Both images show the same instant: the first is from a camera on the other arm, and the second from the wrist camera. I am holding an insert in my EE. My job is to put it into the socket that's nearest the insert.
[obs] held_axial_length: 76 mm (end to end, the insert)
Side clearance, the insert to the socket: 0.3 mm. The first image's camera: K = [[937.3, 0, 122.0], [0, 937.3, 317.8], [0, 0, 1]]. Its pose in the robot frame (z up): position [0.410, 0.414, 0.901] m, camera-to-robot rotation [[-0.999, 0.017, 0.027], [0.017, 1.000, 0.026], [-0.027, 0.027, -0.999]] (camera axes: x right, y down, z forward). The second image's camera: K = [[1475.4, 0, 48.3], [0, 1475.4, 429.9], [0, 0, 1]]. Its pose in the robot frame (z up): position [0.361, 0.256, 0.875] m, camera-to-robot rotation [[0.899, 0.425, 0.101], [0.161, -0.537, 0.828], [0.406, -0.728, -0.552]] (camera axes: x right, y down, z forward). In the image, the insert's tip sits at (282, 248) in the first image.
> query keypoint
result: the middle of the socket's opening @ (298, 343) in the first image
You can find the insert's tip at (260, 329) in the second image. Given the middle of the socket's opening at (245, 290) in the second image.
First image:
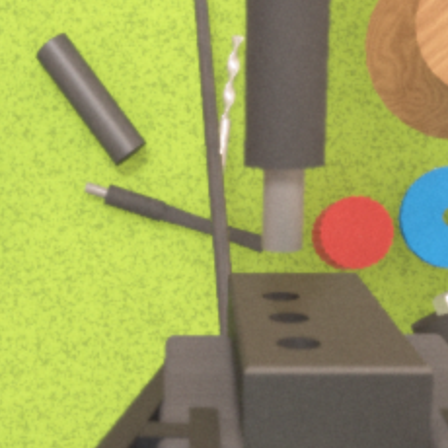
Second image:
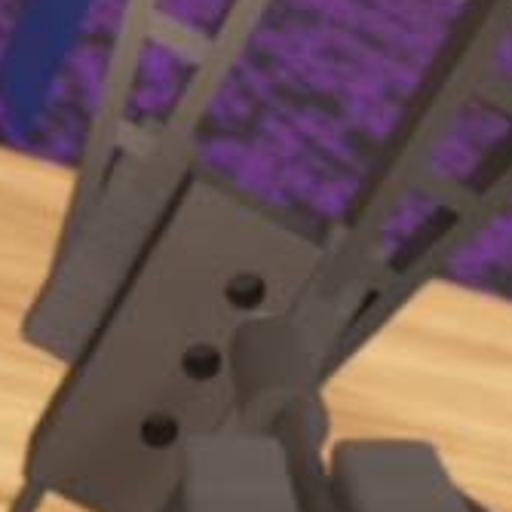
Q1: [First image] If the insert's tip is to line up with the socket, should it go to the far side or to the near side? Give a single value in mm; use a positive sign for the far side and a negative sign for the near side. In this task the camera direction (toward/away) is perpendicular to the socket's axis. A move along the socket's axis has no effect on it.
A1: -1

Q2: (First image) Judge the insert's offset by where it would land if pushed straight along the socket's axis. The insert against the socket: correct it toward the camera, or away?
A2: toward the camera

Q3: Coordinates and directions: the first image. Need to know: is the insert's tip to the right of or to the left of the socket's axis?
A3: Left

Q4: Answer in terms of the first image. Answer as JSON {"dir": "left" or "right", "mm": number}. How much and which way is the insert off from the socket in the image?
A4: {"dir": "left", "mm": 2}
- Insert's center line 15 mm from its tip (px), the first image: (285, 107)
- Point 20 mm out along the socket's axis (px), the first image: (303, 160)
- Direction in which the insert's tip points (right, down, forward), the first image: [0.02, 0.96, 0.27]
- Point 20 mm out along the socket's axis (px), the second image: (257, 337)
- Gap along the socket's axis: 10 mm
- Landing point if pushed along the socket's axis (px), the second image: (254, 305)
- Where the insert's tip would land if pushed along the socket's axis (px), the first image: (280, 340)

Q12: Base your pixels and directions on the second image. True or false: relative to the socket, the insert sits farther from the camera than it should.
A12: True
